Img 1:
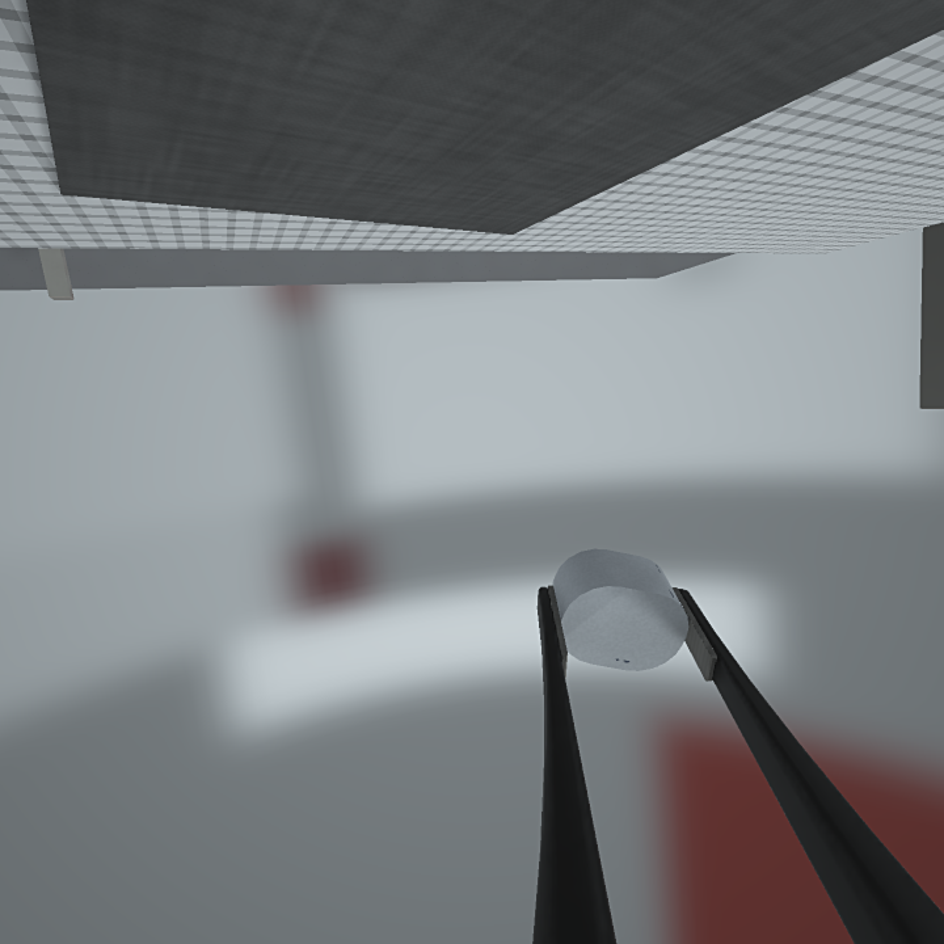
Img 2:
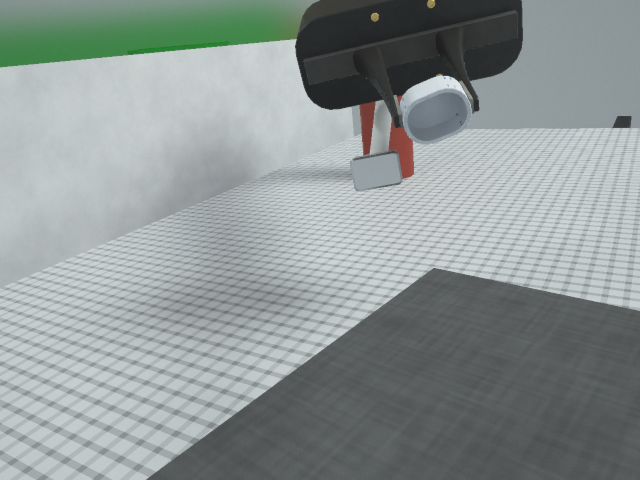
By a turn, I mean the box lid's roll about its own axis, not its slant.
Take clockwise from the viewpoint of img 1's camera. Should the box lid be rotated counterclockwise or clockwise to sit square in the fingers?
counterclockwise
